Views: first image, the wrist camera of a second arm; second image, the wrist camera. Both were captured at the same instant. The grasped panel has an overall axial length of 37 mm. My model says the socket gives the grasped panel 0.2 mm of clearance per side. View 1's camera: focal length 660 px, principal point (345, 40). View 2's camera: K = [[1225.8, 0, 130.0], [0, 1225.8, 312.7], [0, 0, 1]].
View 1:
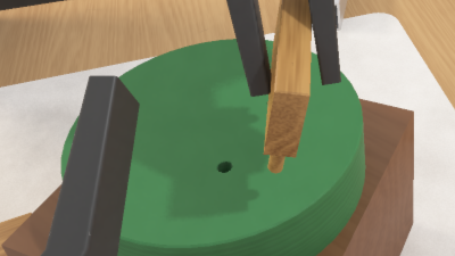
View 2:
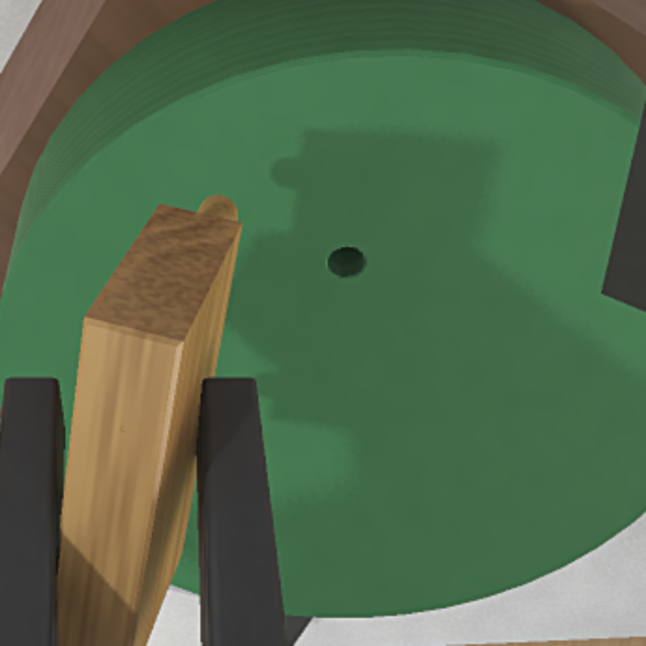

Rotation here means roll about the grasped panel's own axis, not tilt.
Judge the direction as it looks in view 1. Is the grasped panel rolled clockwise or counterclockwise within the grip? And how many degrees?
7° clockwise

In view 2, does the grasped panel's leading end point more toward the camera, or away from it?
Away
